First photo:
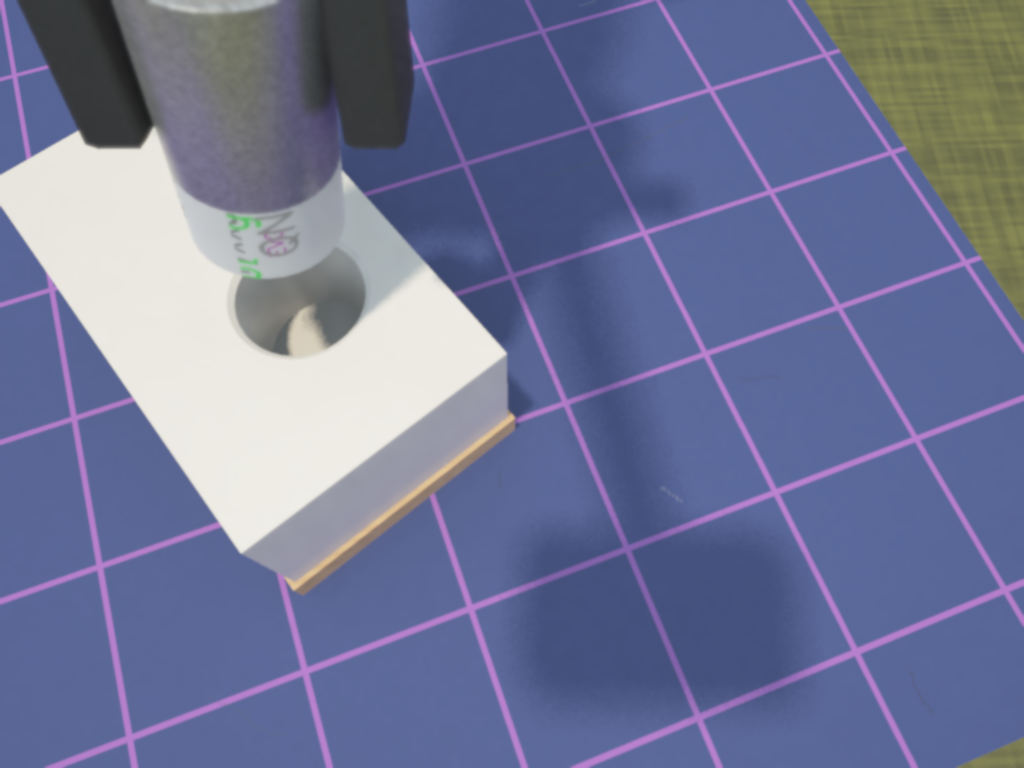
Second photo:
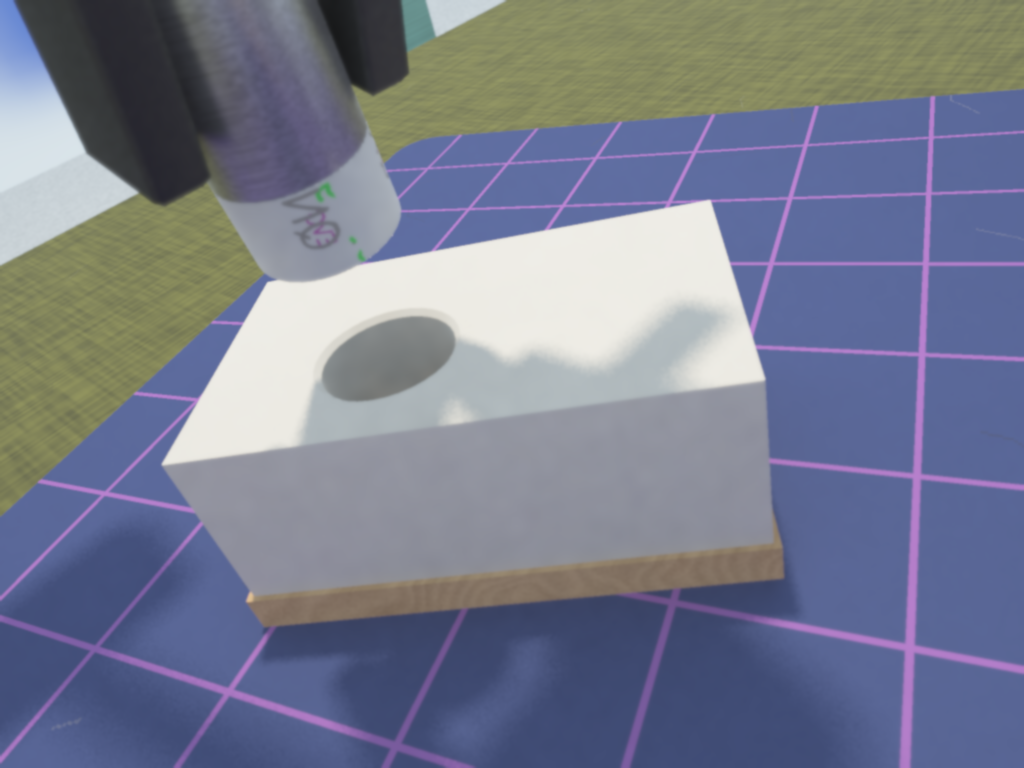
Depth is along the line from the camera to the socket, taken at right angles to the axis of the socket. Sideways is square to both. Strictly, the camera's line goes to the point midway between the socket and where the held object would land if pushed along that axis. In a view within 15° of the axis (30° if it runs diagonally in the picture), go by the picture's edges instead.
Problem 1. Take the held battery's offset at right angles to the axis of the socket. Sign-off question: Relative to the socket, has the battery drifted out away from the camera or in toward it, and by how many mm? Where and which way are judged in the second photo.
In toward the camera, 0.8 mm
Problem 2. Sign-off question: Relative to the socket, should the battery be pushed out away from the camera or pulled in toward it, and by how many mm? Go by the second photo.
Out away from the camera, 0.8 mm
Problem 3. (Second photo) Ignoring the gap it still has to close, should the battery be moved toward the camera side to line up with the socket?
No
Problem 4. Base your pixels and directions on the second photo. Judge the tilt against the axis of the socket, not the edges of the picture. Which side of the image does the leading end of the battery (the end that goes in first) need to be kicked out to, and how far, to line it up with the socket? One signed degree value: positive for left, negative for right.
4°
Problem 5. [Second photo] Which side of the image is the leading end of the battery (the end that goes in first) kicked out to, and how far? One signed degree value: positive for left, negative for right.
-4°
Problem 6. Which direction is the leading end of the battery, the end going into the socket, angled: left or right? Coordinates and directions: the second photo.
right
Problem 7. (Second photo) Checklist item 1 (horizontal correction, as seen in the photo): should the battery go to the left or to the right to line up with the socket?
Right
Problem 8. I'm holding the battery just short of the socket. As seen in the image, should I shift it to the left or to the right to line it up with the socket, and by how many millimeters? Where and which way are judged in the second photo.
To the right, 1.2 mm
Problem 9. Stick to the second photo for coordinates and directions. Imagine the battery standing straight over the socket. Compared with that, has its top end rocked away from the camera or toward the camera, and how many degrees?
Toward the camera, 10 degrees.
